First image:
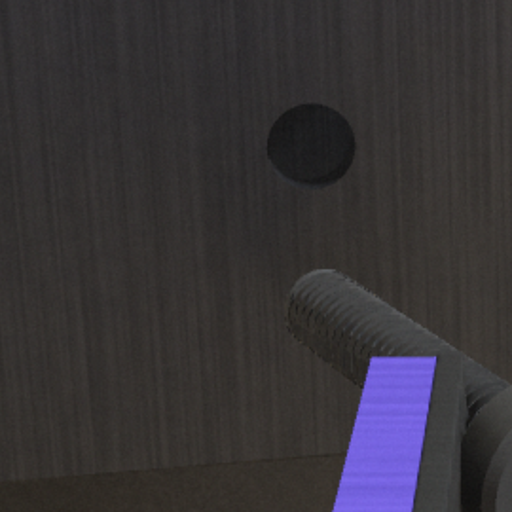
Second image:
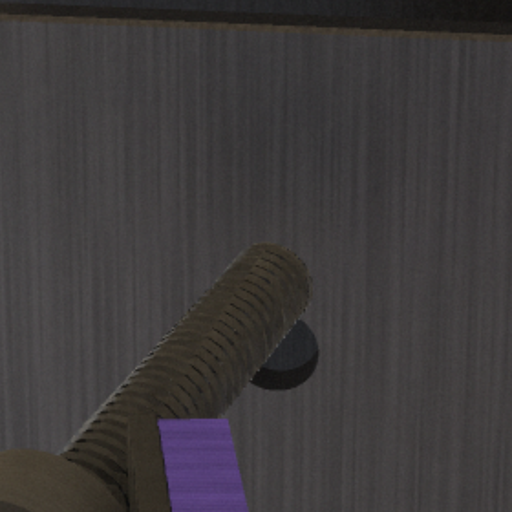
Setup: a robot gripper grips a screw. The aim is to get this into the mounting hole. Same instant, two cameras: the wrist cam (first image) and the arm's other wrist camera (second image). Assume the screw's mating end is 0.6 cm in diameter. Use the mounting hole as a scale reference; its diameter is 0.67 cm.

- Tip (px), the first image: [320, 306]
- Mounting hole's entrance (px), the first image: [311, 146]
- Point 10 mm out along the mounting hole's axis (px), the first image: [325, 179]
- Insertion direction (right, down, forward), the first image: [-0.21, -0.32, 0.92]
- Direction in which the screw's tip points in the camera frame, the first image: [-0.46, -0.28, 0.84]
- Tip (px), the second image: [274, 280]
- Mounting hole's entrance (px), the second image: [273, 350]
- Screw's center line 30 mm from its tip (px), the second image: [88, 498]
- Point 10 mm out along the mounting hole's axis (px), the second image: [262, 417]
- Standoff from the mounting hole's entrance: 0.0087 m
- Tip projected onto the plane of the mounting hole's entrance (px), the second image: [283, 229]
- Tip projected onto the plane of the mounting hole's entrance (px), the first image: [308, 272]

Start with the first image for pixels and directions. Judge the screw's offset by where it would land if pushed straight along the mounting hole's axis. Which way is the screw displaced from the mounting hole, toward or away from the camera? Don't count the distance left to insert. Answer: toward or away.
away

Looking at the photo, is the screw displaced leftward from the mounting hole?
Yes

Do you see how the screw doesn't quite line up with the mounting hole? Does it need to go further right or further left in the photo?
It needs to go further right.
